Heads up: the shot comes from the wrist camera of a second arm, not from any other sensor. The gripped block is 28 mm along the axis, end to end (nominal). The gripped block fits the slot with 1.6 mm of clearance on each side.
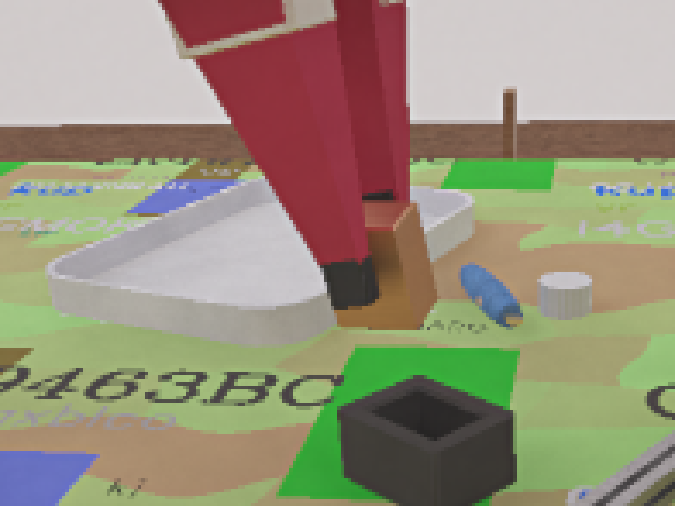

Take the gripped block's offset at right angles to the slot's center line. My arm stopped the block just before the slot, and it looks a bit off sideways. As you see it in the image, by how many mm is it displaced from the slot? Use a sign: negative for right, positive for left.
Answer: +8 mm
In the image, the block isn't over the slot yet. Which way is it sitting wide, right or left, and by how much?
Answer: Left, 8 mm
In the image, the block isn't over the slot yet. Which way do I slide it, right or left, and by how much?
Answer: Right, 8 mm
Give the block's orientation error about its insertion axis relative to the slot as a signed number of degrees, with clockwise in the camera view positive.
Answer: -23.5°
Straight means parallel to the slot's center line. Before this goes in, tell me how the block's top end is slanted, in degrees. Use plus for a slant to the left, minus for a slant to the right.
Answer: +9.6°
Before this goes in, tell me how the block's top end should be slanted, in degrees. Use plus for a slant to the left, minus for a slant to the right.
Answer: -9.6°
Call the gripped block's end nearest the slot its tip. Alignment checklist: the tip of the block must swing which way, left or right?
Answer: left
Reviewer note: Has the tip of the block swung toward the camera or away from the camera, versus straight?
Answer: The tip has swung 9.0° away from the camera.
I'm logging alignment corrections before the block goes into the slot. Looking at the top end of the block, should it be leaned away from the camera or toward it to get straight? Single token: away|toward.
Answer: away
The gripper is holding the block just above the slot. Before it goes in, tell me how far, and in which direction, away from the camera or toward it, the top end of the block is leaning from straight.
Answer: 9.0 degrees, toward the camera
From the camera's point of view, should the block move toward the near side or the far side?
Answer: Toward the near side.
